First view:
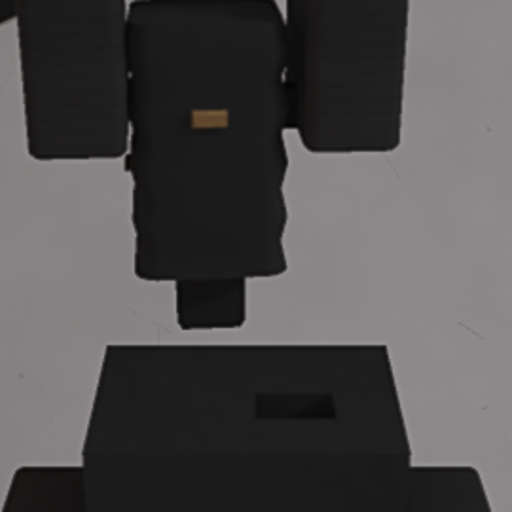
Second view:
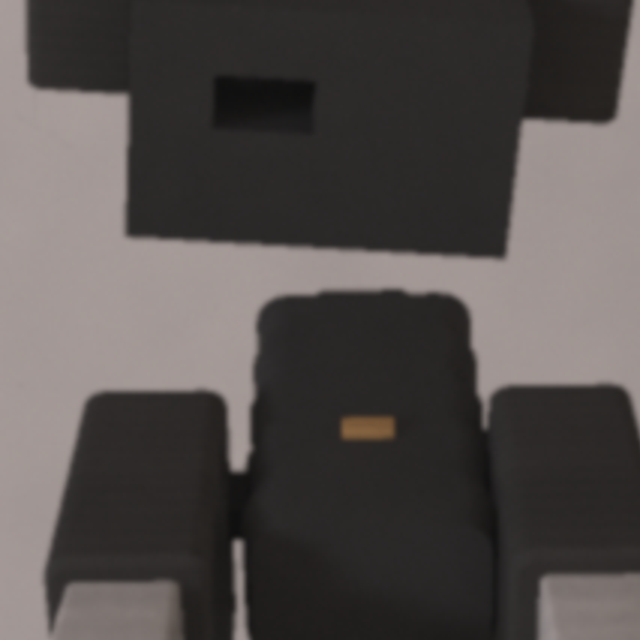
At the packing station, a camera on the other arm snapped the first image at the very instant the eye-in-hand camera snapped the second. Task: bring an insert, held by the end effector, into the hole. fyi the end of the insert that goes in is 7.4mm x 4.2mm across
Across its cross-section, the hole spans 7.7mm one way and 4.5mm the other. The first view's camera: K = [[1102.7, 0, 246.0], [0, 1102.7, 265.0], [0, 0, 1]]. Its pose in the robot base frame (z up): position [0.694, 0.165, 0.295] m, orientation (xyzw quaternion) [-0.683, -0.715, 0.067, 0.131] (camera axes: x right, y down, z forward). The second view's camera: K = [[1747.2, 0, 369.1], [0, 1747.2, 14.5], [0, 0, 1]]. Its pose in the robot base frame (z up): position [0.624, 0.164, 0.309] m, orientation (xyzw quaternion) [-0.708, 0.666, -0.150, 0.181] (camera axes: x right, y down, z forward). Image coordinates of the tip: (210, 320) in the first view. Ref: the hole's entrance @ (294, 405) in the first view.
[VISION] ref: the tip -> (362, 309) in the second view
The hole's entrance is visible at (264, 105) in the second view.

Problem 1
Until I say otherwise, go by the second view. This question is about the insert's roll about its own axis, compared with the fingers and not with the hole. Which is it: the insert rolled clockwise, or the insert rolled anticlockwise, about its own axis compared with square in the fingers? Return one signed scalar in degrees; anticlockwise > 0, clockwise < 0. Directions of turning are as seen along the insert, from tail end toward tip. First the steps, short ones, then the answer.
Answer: Across its tip, its midline runs from (322, 310) to (402, 308)
Square in the fingers, that would run from (322, 310) to (402, 308)
So it's rolled about 0°
Answer: 0
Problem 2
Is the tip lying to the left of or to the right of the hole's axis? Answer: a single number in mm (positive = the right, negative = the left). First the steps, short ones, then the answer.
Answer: Tip at (362, 309), hole at (264, 105)
Gap along the axis ≈ 0.2 mm
Pushed straight in, it lands at (362, 308)
Its miss has a component of 103.4 px to the right
Scale that way ≈ 12.91 px/mm
Offset = 103.4 / 12.91 = 8.0 mm
Answer: 8.0
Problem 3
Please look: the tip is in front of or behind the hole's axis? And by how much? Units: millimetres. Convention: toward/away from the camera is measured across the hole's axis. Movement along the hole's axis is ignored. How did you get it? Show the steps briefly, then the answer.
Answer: The second view: tip at (362, 309), hole at (264, 105)
The first view: tip at (210, 320), hole at (294, 405)
Let g be the gap along the axis, d the offset away from the second view's camera, and s the offset to the right in the second view
s ≈ 8.0 mm
In the second view it looks 15.4 mm out along the axis: 0.42 g + 0.91 d - 0.07 s = 15.4
In the first view it looks 9.1 mm out along the axis: 0.84 g + 0.54 d - 0.05 s = 9.1
Solving: g = 0.0 mm, d = 17.5 mm
Answer: Behind, 17.5 mm
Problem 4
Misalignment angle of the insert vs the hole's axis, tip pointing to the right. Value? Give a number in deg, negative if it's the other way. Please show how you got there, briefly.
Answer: Tip at (362, 309)
30 mm back along its center line: (370, 556)
If it were straight, that would be at (368, 557)
The difference has a component of 1.7 px to the right
At about 15.78 px/mm, that's 1.7 / 15.78 = 0.1 mm
Its tail end leans asin(0.1 / 30) = 0° that way
Answer: 0
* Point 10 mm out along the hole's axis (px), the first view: (296, 314)
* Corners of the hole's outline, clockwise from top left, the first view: (255, 393), (333, 393), (336, 418), (255, 418)
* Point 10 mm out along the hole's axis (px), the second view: (258, 164)
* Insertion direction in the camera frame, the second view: [-0.02, -0.37, 0.93]
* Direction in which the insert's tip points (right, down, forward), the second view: [-0.02, -0.36, 0.93]
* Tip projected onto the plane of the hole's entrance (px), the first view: (210, 322)
